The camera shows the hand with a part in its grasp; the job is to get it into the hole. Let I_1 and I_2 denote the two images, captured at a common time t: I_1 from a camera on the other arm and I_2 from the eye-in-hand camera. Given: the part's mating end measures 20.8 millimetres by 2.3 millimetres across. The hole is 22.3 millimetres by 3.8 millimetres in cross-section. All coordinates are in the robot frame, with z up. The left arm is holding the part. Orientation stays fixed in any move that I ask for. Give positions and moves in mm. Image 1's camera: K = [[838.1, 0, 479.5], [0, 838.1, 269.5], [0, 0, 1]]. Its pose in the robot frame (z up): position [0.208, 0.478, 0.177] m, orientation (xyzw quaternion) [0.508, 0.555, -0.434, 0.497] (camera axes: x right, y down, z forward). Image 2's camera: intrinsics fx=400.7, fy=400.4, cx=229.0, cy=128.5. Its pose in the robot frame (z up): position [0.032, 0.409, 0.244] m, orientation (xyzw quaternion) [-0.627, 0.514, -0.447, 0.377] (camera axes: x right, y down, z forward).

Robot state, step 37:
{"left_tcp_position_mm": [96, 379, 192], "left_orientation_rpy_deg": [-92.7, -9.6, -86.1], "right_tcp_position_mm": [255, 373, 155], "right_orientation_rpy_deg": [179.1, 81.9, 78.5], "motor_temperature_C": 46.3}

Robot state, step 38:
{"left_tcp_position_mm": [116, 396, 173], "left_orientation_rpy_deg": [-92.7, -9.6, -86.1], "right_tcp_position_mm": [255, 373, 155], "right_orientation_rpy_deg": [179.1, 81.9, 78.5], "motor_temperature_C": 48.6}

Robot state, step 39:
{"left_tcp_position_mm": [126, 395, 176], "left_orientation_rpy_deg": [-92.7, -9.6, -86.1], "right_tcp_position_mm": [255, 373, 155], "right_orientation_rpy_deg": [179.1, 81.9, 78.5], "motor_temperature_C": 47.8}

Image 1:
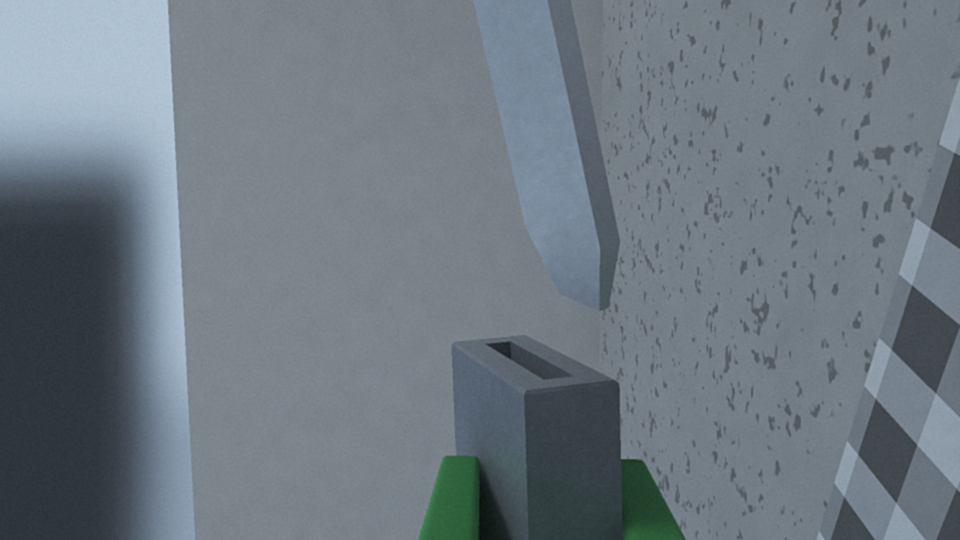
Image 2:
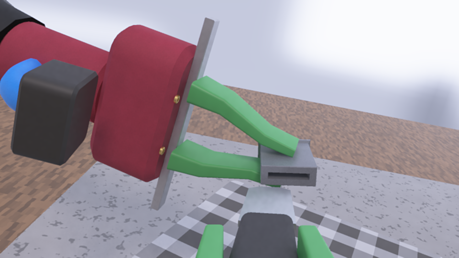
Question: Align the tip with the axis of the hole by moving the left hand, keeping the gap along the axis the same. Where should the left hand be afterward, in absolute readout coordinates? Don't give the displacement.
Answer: [126, 385, 181]

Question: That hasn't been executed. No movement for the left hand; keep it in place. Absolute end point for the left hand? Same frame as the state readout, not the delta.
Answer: [126, 395, 176]

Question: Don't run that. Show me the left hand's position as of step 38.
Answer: [116, 396, 173]
